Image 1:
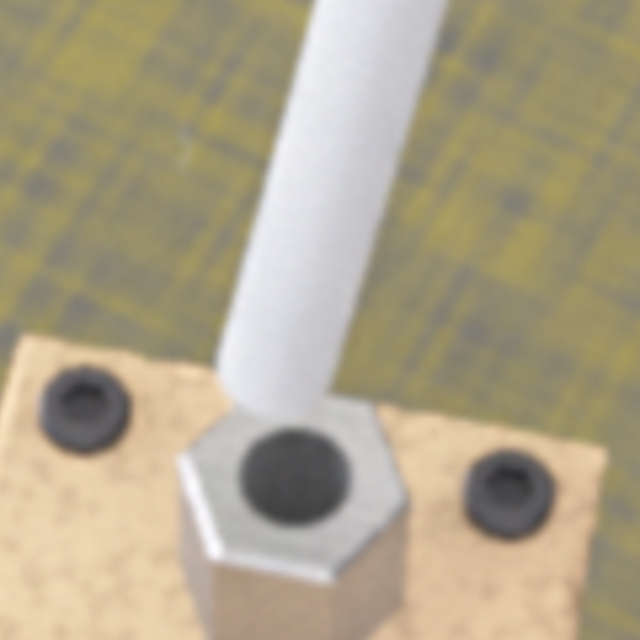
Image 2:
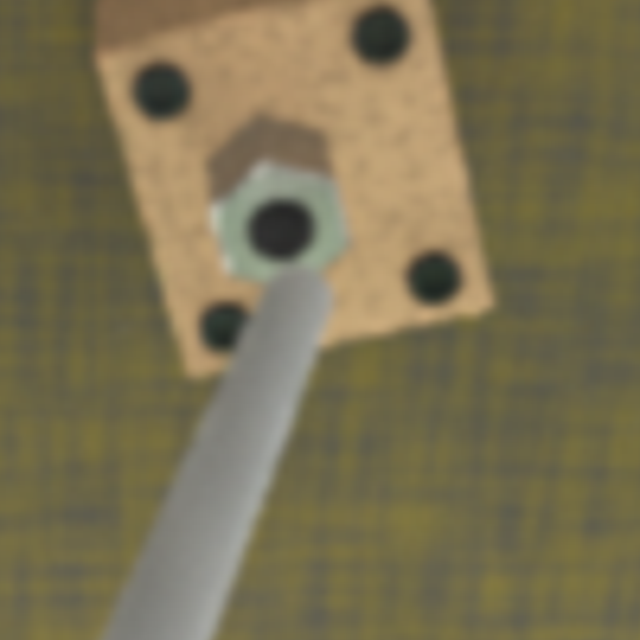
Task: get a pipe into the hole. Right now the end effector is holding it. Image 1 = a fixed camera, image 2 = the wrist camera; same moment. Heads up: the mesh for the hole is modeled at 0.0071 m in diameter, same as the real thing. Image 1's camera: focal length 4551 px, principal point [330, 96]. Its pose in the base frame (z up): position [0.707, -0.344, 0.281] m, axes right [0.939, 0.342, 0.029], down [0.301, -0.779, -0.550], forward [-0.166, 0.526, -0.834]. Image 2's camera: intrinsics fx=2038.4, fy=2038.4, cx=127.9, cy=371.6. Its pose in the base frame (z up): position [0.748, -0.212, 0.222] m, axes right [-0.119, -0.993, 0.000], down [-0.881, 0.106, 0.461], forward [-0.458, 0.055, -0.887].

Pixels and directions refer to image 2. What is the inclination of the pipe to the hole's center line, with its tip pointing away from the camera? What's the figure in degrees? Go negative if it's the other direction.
+6.5

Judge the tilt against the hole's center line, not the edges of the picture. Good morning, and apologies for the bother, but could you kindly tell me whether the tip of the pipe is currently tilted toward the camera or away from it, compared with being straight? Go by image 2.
Away

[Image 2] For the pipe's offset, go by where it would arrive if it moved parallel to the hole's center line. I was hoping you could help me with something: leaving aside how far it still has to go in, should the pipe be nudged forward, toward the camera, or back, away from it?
forward

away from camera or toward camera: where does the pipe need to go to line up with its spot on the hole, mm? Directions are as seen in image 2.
toward camera, 1 mm

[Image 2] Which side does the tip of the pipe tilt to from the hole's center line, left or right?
Right

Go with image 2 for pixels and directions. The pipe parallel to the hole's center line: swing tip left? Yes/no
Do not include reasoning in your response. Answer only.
Yes
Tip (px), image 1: [273, 374]
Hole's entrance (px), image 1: [295, 477]
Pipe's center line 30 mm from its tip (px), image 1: [375, 22]
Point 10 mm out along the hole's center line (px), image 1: [299, 395]
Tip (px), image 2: [298, 297]
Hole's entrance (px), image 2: [281, 230]
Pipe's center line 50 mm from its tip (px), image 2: [195, 546]
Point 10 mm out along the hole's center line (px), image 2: [288, 272]
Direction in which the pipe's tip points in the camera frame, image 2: [0.22, -0.39, 0.90]
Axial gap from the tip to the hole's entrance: 13 mm
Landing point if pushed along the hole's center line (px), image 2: [288, 242]
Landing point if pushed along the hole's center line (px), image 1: [269, 478]

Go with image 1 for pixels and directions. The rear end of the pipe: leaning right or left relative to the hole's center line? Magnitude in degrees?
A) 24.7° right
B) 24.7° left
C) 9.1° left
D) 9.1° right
D
